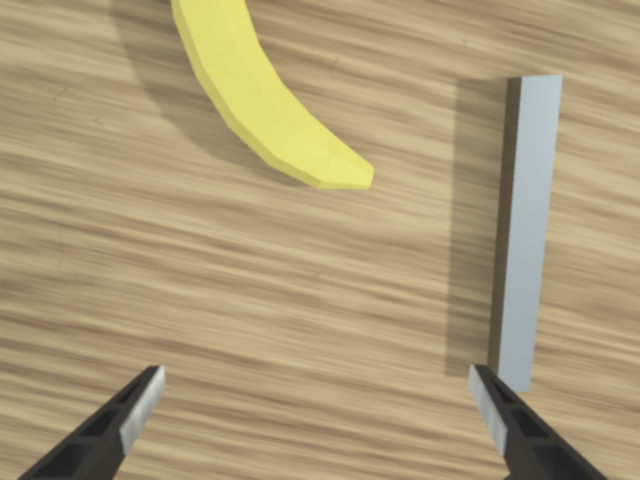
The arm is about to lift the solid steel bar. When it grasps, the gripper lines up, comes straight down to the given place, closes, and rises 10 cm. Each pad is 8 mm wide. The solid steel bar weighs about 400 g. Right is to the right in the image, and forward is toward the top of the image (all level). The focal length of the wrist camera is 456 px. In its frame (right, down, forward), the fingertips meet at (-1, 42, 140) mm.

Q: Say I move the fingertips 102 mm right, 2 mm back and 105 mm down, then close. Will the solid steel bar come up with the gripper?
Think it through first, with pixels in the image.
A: Open fingertips: (429, 265) and (610, 263)
Their height above the table: 9 mm
Way in: clear.
The fingers overlap it by 9 mm from their tips.
Width at the pads: 17 mm
Once gripped, the pads press on it head-on.
Weight: about 400 g
Center of mass: (519, 245), 10 mm horizontally from the middle of where it's gripped
The pads can hold that.
Answer: Yes.
